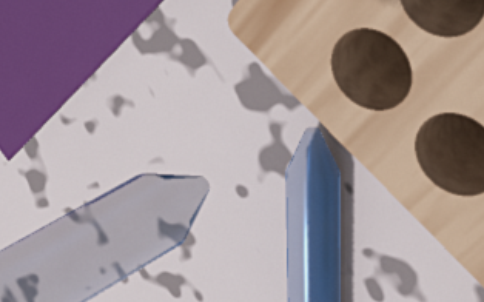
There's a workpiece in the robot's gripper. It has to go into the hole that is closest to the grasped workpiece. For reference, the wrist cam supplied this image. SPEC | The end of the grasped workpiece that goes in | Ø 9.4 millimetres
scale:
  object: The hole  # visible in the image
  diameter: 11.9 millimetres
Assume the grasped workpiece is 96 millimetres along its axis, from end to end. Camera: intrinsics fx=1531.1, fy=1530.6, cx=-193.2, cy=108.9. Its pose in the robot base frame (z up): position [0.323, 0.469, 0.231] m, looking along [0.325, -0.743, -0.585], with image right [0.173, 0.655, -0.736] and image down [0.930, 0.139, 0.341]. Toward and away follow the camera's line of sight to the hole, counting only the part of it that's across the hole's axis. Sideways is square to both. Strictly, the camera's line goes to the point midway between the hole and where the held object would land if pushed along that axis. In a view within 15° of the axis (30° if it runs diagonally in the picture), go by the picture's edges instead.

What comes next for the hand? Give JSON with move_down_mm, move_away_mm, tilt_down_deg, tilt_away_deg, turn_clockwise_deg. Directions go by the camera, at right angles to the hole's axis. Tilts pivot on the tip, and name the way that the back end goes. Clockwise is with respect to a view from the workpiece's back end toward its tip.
{"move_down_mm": -1.0, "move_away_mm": 1.2, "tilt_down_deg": 2, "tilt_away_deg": -2, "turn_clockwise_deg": 0}
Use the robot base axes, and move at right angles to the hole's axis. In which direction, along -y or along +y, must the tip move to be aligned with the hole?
-y
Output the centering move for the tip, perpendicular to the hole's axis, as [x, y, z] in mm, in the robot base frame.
[-0.1, -1.5, 0.0]
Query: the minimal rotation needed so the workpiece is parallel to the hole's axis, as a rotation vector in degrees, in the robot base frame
[-3, 0, 0]
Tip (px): (201, 184)
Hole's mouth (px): (370, 69)
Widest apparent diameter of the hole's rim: 89 px
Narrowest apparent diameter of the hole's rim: 74 px
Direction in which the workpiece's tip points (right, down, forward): [0.77, -0.33, 0.55]
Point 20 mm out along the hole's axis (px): (288, 120)
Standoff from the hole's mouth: 41 mm
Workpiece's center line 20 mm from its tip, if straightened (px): (96, 251)
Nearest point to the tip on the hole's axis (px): (191, 182)
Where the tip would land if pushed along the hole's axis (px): (381, 71)
